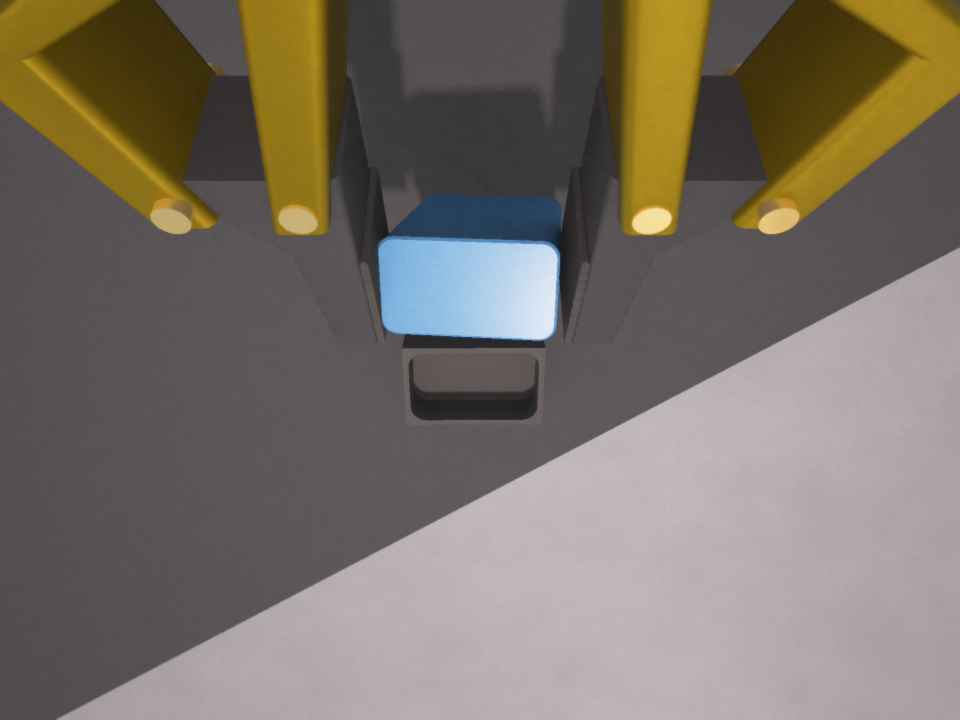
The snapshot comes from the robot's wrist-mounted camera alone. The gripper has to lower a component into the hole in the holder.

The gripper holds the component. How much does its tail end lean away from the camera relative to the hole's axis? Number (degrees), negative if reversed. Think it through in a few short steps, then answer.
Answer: Leading end at (491, 234)
30 mm back along its center line: (472, 277)
If it were straight, that would be at (495, 287)
The difference has a component of 9.9 px nearer to the camera
At about 5.86 px/mm, that's 9.9 / 5.86 = 1.7 mm
Its tail end leans asin(1.7 / 30) = 3° that way, so its leading end points further from the camera
So: -3
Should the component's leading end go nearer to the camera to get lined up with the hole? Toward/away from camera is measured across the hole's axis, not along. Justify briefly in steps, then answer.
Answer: Leading end at (491, 234), hole at (473, 387)
Gap along the axis ≈ 2.1 mm
Pushed straight in, it lands at (491, 231)
Its miss has a component of 155.2 px nearer to the camera
Scale that way ≈ 4.27 px/mm
Offset = 155.2 / 4.27 = 36.3 mm
So: no
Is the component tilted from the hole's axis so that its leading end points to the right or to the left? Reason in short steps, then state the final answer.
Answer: Leading end at (491, 234)
30 mm back along its center line: (472, 277)
If it were straight, that would be at (495, 287)
The difference has a component of 22.7 px to the left
At about 6.2 px/mm, that's 22.7 / 6.2 = 3.7 mm
Its tail end leans asin(3.7 / 30) = 7° that way, so its leading end points to the right
So: right
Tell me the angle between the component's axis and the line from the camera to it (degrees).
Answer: 14 degrees
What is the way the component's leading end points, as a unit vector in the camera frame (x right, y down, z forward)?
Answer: [0.12, -0.41, 0.90]
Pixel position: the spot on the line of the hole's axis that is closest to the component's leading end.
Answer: (473, 392)
